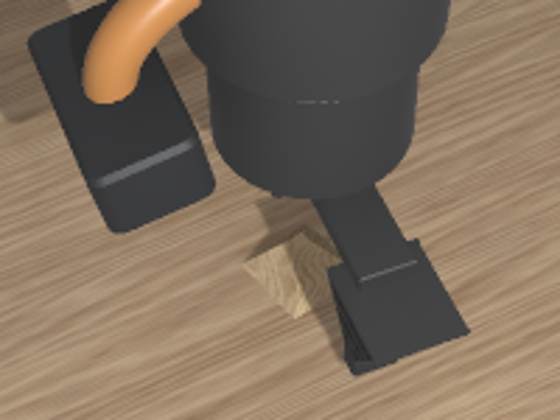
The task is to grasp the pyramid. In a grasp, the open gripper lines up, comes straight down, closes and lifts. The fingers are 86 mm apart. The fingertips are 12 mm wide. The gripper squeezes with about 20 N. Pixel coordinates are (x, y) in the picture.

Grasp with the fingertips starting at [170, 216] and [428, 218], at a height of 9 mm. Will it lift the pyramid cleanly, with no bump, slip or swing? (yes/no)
no
